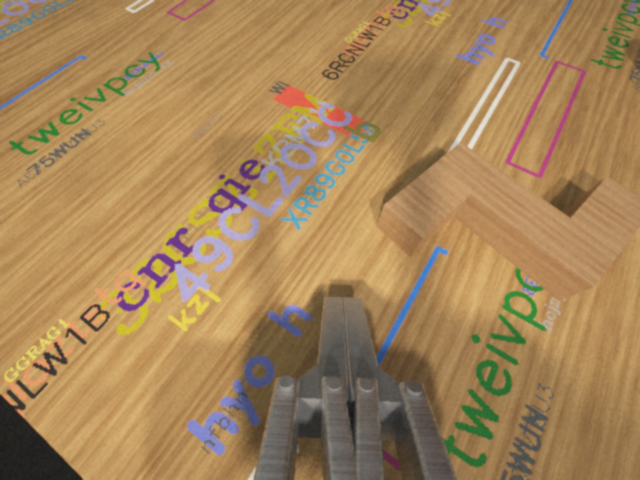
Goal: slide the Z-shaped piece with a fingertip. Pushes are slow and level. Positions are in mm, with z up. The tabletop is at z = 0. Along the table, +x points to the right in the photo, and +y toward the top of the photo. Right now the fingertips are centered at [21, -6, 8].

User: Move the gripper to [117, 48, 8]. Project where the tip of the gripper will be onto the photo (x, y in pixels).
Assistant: [510, 217]

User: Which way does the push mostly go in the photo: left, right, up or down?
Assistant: right

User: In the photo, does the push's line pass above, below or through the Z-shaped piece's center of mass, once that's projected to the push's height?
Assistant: Through it

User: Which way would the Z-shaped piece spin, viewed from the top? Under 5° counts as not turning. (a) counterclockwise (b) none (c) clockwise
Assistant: b
